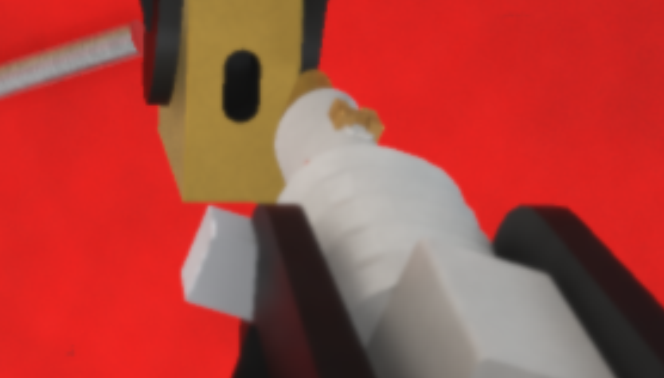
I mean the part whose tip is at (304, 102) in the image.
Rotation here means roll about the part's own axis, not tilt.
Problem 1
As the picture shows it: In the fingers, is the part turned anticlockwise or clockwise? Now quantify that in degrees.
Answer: Clockwise, 18°
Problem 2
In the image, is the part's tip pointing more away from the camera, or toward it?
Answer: Away
